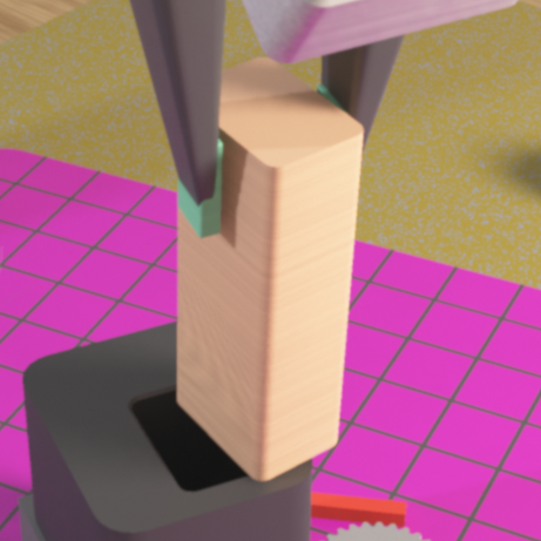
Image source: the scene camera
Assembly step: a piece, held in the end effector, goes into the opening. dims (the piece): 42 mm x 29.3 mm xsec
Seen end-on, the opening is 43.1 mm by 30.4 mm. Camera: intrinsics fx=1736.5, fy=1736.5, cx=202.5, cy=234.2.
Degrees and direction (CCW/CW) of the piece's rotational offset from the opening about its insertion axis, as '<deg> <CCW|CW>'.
12 CCW

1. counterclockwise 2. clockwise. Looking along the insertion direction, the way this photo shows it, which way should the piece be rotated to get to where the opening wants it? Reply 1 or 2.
2

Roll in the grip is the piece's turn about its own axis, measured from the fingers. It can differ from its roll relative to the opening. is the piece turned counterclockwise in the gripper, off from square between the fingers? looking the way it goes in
yes

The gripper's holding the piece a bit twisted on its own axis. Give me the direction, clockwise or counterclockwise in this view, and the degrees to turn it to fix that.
Clockwise, 12°

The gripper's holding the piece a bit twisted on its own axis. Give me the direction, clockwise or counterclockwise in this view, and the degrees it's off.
Counterclockwise, 12°

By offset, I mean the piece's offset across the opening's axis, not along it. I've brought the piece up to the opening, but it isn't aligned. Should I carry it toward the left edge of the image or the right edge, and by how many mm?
The left edge, 15 mm

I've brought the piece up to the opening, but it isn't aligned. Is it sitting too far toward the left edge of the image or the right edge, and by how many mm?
The right edge, 15 mm

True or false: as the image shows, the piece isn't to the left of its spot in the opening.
True

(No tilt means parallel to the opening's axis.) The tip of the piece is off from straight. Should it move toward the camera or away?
toward

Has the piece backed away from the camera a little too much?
Yes

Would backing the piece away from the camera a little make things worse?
Yes
